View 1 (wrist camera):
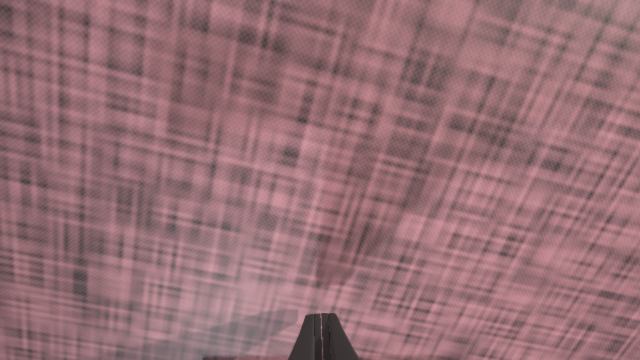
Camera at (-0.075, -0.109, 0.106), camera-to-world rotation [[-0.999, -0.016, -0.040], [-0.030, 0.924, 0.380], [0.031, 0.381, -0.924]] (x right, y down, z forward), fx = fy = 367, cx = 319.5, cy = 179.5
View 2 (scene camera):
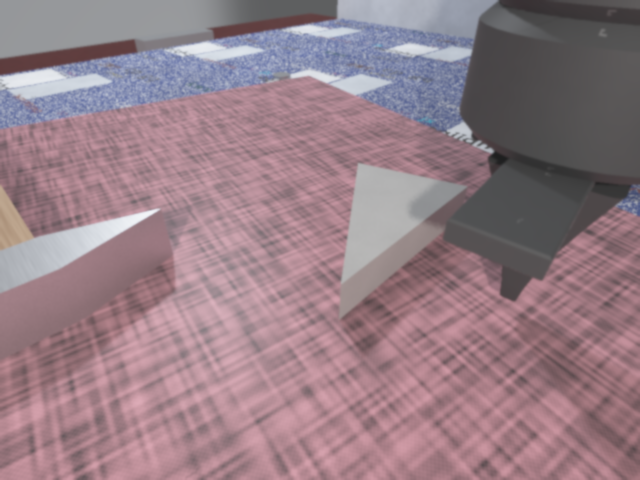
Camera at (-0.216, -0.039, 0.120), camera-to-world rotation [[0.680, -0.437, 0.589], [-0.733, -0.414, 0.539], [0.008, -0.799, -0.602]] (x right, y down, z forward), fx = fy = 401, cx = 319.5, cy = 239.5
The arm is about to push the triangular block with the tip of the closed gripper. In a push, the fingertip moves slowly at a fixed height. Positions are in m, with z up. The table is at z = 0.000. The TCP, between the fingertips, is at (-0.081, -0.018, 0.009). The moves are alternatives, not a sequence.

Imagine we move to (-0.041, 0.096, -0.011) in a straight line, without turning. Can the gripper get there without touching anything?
No

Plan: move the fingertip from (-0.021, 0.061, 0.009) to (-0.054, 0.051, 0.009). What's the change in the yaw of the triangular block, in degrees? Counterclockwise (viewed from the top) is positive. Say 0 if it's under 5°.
0

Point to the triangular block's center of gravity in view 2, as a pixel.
(390, 218)

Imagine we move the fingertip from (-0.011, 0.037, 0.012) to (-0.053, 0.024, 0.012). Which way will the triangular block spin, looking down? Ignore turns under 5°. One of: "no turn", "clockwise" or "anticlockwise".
clockwise

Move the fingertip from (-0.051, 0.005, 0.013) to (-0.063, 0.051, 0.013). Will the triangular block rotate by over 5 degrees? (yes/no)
yes

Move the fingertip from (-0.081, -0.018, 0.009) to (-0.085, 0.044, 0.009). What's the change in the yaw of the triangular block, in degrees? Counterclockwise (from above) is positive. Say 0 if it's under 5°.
-19
